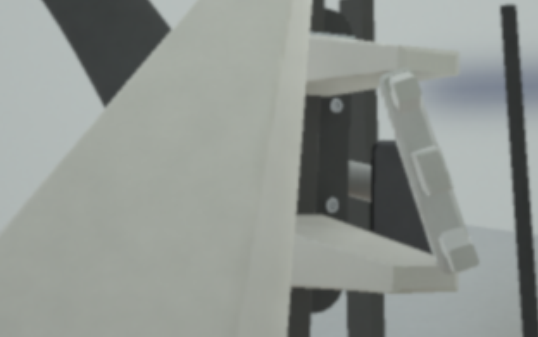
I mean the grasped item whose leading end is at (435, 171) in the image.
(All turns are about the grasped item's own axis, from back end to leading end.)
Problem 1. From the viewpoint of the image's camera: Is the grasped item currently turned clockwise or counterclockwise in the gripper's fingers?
Counterclockwise
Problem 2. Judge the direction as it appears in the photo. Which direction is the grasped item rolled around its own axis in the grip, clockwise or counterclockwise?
Counterclockwise
